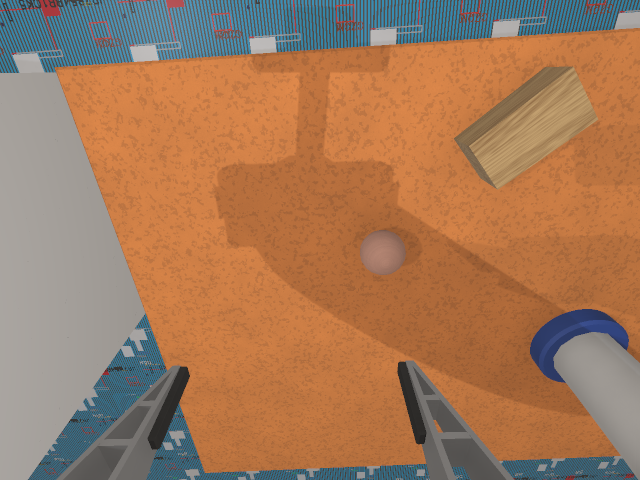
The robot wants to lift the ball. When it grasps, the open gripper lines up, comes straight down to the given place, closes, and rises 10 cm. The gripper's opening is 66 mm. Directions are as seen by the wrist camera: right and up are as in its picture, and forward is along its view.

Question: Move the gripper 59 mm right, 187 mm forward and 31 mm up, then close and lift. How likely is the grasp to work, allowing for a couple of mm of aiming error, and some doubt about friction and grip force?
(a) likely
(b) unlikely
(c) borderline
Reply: a

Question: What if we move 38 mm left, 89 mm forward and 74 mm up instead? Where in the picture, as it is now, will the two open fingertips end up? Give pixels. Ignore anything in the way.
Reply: (183, 184) and (296, 181)

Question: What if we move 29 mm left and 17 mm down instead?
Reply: (97, 424) and (305, 420)
